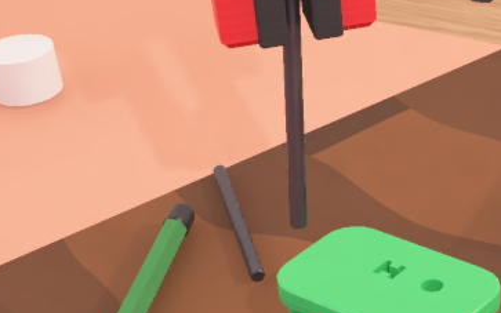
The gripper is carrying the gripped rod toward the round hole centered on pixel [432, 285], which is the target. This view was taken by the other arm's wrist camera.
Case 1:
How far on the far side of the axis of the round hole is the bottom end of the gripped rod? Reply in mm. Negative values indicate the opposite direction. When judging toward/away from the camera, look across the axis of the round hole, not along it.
10

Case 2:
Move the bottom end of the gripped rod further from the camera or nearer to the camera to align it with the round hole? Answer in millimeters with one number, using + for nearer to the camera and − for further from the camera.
10

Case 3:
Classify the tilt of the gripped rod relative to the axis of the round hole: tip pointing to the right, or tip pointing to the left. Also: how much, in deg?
Left, 4°

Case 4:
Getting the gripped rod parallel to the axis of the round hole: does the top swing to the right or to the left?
Left

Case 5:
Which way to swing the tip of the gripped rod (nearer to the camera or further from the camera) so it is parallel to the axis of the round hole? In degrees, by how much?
Further, 8°

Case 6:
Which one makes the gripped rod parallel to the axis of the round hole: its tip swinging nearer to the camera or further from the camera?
Further
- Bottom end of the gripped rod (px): (298, 226)
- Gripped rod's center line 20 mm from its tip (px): (295, 141)
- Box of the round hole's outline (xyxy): [420, 279, 443, 291]
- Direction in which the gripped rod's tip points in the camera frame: [0.00, 0.86, 0.50]
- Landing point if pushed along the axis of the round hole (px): (304, 273)
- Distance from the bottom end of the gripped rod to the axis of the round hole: 31 mm
